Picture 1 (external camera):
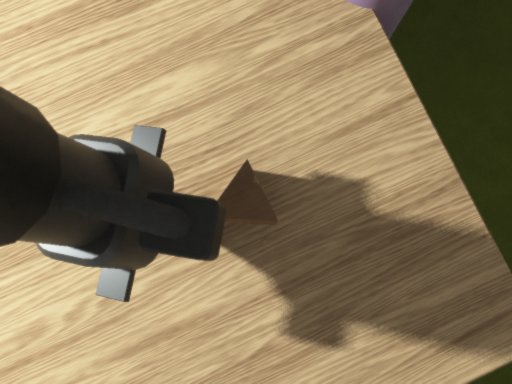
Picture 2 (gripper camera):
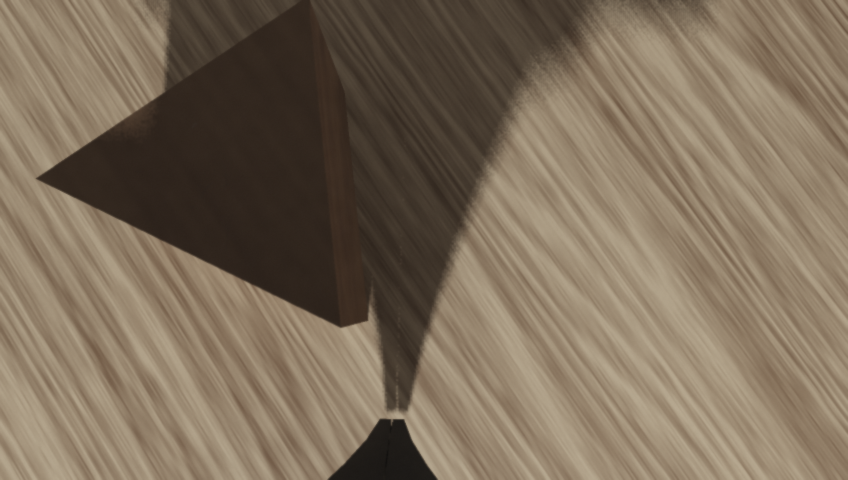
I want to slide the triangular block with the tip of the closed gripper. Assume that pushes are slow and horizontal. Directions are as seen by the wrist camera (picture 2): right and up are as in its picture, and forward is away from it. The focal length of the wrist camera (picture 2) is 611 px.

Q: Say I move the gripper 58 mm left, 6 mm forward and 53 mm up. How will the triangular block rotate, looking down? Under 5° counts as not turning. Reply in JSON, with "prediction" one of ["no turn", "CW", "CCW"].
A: {"prediction": "CW"}
